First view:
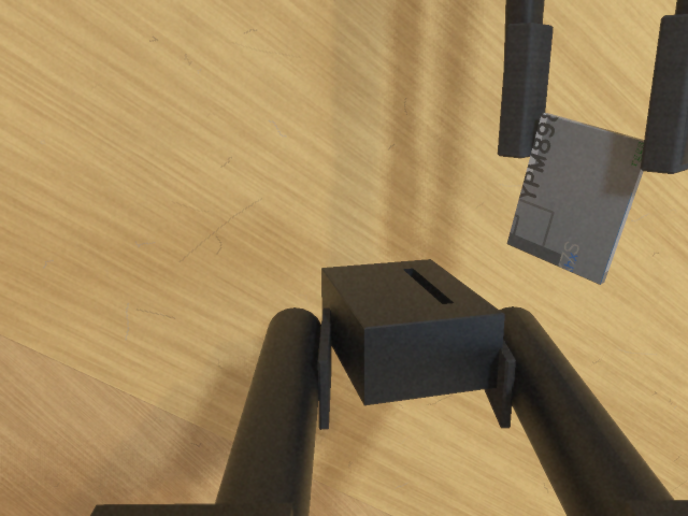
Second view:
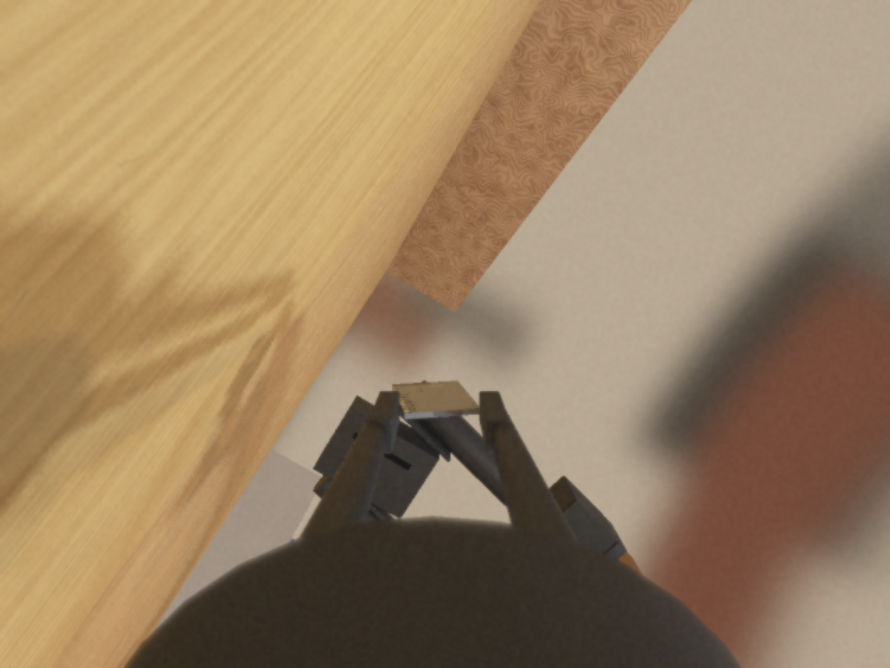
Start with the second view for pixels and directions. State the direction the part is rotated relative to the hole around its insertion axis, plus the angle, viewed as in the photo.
counterclockwise, 32°
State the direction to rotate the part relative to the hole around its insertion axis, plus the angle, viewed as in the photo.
clockwise, 32°
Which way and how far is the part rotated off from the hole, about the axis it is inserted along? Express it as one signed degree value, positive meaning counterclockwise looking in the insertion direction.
+32°
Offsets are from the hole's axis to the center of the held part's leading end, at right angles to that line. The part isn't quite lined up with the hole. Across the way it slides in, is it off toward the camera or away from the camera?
toward
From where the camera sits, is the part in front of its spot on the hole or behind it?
in front
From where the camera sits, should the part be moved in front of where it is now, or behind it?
behind
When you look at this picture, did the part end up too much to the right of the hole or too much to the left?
right
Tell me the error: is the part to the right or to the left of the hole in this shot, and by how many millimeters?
To the right, 10 millimeters
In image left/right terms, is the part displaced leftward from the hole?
No
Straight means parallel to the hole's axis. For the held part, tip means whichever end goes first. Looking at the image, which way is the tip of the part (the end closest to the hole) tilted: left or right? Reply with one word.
left
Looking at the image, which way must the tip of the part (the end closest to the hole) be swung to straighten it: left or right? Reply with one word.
right
